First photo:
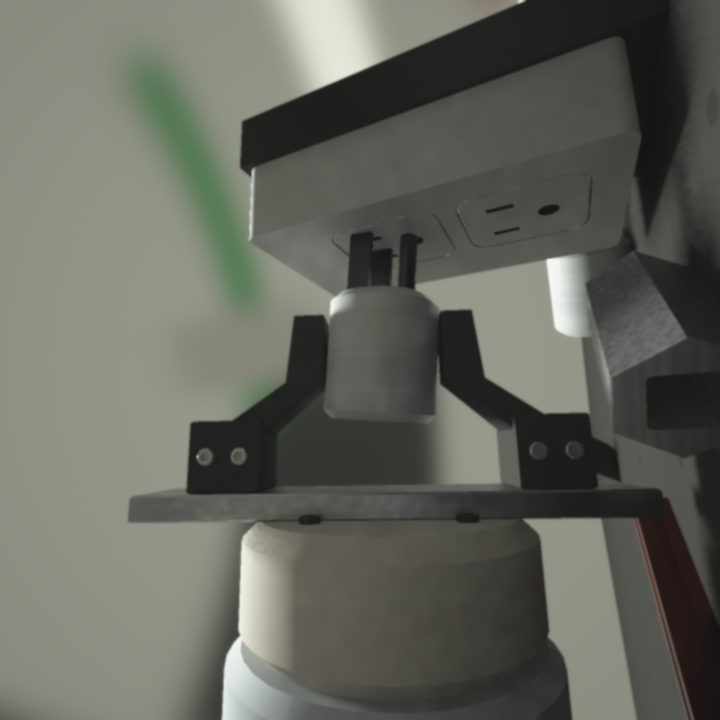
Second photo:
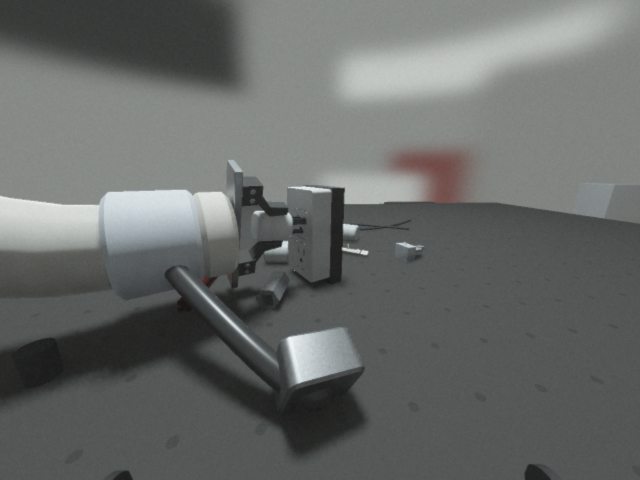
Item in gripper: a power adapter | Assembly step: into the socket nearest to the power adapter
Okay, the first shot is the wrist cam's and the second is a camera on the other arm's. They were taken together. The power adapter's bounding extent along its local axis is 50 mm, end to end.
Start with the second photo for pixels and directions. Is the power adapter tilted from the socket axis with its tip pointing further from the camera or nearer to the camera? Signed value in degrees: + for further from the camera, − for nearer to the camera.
-1
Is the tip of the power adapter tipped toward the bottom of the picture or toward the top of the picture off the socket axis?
down
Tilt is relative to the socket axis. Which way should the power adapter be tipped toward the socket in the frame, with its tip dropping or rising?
rising
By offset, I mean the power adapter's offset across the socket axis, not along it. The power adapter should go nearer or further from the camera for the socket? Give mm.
Further, 6 mm.
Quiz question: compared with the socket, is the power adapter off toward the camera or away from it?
Toward it
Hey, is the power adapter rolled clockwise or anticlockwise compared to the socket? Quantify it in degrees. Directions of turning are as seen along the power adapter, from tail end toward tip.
anticlockwise, 3°
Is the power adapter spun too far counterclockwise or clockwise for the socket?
Counterclockwise
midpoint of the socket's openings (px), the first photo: (395, 245)
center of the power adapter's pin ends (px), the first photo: (389, 239)
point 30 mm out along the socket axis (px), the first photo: (399, 345)
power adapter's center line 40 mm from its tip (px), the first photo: (381, 383)
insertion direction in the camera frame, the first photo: [-0.02, -0.98, 0.21]
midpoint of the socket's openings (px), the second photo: (300, 223)
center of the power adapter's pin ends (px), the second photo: (303, 225)
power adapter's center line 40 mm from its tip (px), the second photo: (265, 226)
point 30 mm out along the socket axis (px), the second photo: (274, 227)
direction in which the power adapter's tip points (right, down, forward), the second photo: [0.85, -0.02, 0.52]
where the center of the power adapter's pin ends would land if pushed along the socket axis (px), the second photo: (304, 225)
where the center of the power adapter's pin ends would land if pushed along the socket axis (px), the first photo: (388, 235)
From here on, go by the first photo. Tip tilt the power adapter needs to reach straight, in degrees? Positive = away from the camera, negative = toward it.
+4°
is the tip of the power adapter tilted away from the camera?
no
